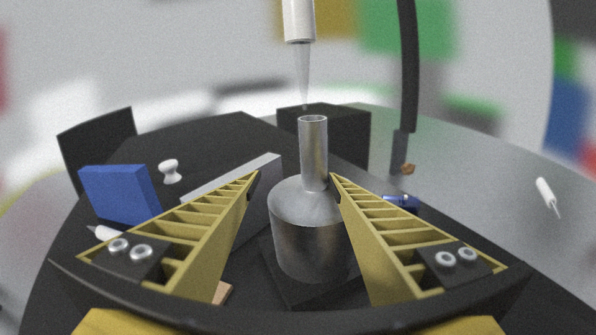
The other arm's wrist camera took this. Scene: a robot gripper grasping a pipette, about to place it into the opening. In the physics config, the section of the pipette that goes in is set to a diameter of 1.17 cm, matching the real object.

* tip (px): (305,109)
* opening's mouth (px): (312,118)
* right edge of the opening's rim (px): (324,117)
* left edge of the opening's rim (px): (300,118)
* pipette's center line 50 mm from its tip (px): (300,30)
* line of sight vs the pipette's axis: 82°
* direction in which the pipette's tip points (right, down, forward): [0.07, 0.92, 0.38]
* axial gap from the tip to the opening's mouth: 2 mm
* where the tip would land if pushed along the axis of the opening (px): (305,113)
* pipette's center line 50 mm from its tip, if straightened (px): (300,29)
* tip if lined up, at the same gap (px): (312,114)

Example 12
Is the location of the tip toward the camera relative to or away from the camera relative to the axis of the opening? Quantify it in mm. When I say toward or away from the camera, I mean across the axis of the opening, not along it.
Hard to tell from this view: somewhere between 13 mm away and 24 mm away. I'd look again from closer, or from another side.

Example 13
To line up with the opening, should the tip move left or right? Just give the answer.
right

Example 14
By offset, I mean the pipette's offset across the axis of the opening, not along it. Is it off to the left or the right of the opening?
left

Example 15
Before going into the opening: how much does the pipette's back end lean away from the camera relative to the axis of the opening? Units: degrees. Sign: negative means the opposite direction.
2
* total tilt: 2°
